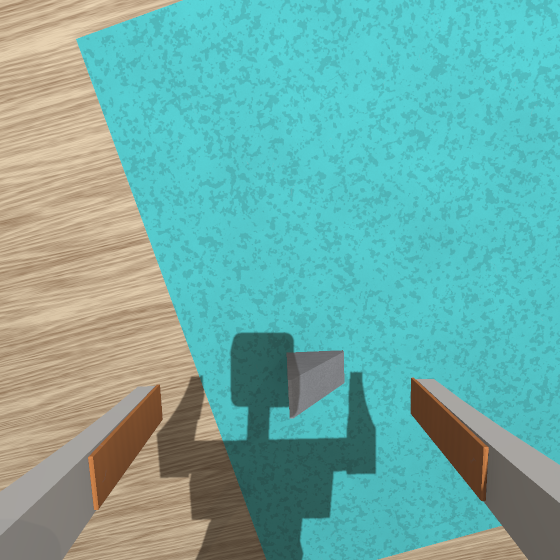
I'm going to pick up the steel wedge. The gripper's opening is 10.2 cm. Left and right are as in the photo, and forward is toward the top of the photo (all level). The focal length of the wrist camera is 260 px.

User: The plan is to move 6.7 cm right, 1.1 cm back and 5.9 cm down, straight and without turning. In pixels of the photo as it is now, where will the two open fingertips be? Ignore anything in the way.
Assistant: (308, 366) and (468, 361)

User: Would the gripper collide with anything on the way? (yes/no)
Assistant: yes

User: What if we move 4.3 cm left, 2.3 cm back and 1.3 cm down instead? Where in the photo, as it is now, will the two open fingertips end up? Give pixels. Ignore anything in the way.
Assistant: (85, 432) and (302, 426)

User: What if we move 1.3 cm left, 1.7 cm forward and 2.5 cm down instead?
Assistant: (157, 340) and (361, 334)

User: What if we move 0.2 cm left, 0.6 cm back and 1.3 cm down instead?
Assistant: (170, 397) and (390, 391)

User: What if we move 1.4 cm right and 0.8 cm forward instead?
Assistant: (194, 382) and (445, 375)

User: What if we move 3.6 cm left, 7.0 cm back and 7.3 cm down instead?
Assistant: (161, 437) and (304, 433)

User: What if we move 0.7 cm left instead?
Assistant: (145, 401) and (393, 395)

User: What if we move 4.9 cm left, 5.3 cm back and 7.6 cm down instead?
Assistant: (146, 411) and (286, 408)

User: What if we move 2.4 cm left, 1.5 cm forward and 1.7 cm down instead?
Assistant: (126, 351) and (343, 345)
